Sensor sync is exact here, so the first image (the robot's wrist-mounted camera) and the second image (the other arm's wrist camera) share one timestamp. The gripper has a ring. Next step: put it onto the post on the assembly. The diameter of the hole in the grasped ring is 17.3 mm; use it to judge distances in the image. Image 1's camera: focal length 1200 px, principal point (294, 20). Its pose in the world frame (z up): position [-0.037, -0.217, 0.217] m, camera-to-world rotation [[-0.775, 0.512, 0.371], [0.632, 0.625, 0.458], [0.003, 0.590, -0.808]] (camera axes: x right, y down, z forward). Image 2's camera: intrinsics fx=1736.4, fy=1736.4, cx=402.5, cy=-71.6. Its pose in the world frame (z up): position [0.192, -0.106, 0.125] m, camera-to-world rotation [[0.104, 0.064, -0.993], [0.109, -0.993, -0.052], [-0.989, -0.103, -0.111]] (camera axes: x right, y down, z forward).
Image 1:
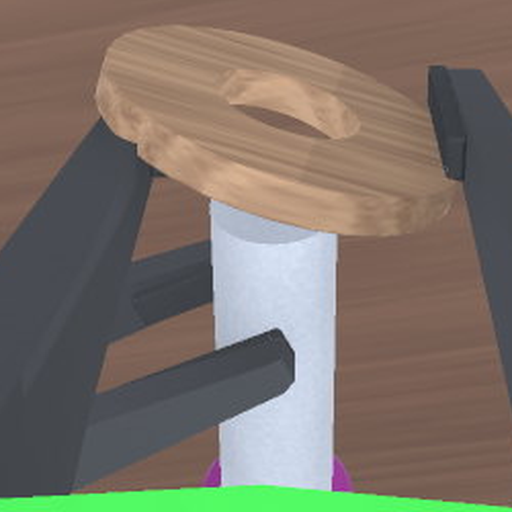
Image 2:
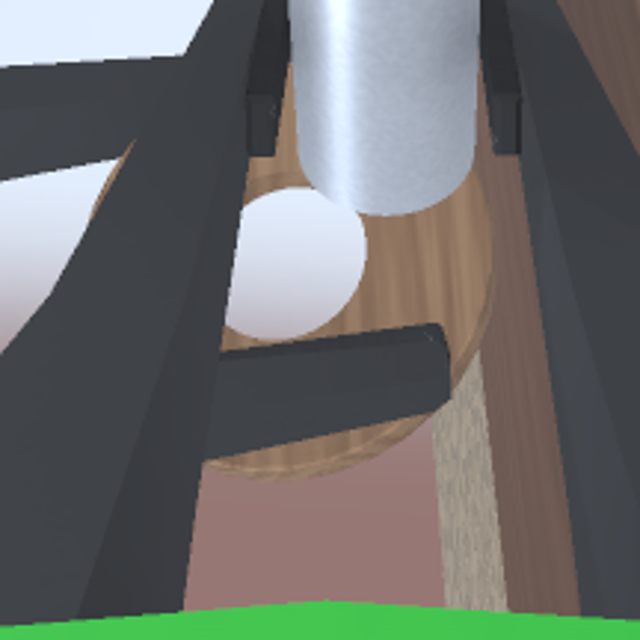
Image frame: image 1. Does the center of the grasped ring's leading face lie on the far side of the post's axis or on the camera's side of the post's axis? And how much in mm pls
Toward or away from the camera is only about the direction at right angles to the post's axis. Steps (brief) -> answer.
Image 1: leading end at (275, 138), post at (273, 204)
Image 2: leading end at (280, 253), post at (386, 145)
Let g be the gap along the axis, d the offset away from image 1's camera, and s the offset to the right in image 1
s ≈ 0.3 mm
In image 1 it looks 7.4 mm out along the axis: 0.81 g + 0.59 d = 7.4
In image 2 it looks -10.6 mm across the axis (right is positive): 1.0 d + 0.02 s = -10.6
Solving: g = 16.9 mm, d = -10.6 mm
Answer: 10.6 mm to the camera's side
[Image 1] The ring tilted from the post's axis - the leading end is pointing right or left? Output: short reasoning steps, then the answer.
Leading end at (275, 138)
10 mm back along its center line: (302, 59)
If it were straight, that would be at (274, 62)
The difference has a component of 27.8 px right
At about 9.03 px/mm, that's 27.8 / 9.03 = 3.1 mm
Its back end leans asin(3.1 / 10) = 18° that way, so its leading end points left
Answer: left
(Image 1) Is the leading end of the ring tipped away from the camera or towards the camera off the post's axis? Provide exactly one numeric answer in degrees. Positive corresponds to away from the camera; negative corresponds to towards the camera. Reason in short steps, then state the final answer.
If it were straight, the ring would be seen about 57° from end-on
It's seen about 68° from end-on
Its back end leans 68 - 57 = 11° away from the camera, so its leading end points towards the camera
Answer: -11
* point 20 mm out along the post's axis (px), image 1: (272, 68)
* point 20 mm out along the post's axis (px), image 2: (388, 275)
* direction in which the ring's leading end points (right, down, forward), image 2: [-0.17, -0.48, -0.86]
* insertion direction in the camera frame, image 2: [0.00, -0.74, -0.68]
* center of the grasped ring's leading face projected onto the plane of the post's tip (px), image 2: (271, 142)
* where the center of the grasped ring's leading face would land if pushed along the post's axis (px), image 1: (276, 257)
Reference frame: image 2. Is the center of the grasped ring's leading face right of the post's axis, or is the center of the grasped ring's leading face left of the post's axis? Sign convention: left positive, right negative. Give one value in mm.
10.6
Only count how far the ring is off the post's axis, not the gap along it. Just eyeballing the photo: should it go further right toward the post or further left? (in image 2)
It should go further right.
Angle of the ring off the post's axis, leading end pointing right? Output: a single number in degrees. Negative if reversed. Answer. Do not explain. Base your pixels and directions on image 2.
-11
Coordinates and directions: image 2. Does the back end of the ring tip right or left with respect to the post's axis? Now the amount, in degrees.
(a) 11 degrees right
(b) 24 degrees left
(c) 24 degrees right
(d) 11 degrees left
a
